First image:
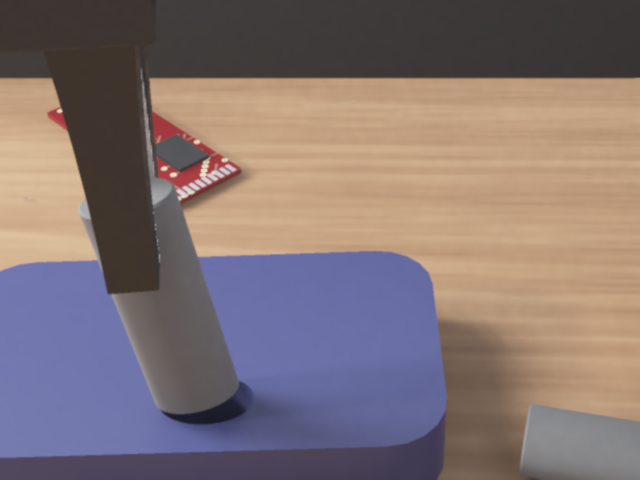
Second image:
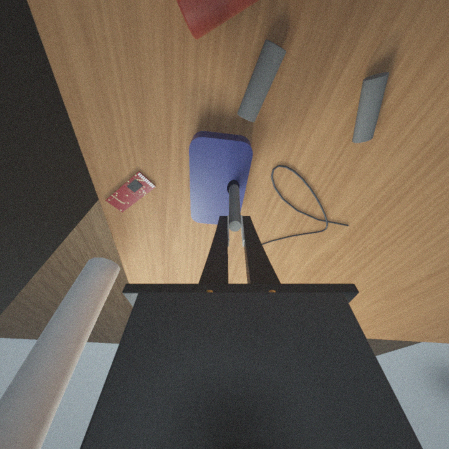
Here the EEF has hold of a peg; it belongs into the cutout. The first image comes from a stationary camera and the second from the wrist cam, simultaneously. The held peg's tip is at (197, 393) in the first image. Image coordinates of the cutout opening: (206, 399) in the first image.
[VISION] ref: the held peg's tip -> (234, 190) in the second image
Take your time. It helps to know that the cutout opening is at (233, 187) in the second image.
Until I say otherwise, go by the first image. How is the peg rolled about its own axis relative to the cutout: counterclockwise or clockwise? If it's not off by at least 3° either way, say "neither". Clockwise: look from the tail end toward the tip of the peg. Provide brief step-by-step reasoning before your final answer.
Across its tip, its midline runs from (158, 401) to (236, 384)
Matched to the cutout, that would run from (158, 398) to (236, 388)
So it's rolled about 6° counterclockwise
Final answer: counterclockwise
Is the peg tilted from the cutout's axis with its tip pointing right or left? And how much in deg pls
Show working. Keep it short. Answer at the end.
Tip at (197, 393)
20 mm back along its center line: (168, 314)
If it were straight, that would be at (184, 313)
The difference has a component of 15.9 px left
At about 5.76 px/mm, that's 15.9 / 5.76 = 2.8 mm
Its tail end leans asin(2.8 / 20) = 8° that way, so its tip points right
Final answer: right, 8°
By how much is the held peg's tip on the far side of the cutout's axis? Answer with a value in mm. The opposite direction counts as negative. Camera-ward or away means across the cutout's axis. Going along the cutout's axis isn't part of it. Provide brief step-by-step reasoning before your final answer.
The first image: tip at (197, 393), cutout at (206, 399)
The second image: tip at (234, 190), cutout at (233, 187)
Let g be the gap along the axis, d the offset away from the first image's camera, and s the offset to the right in the first image
s ≈ -1.4 mm
In the first image it looks 1.5 mm out along the axis: 0.7 g + 0.71 d = 1.5
In the second image it looks 0.8 mm across the axis (right is positive): -1.0 d - 0.01 s = 0.8
Solving: g = 2.9 mm, d = -0.8 mm
Final answer: -0.8
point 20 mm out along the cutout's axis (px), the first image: (194, 321)
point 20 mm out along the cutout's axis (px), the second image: (233, 199)
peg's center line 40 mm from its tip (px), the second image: (234, 221)
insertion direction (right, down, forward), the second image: [0.00, -0.69, 0.72]
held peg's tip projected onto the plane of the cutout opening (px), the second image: (233, 188)
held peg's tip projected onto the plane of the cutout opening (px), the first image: (199, 403)
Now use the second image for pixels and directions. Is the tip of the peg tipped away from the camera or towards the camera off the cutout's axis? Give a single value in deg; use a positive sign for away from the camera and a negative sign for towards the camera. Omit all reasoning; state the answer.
-8
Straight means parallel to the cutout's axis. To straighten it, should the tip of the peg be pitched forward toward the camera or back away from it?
The tip should be pitched back away from the camera.
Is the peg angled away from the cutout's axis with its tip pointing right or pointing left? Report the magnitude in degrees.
right, 1°
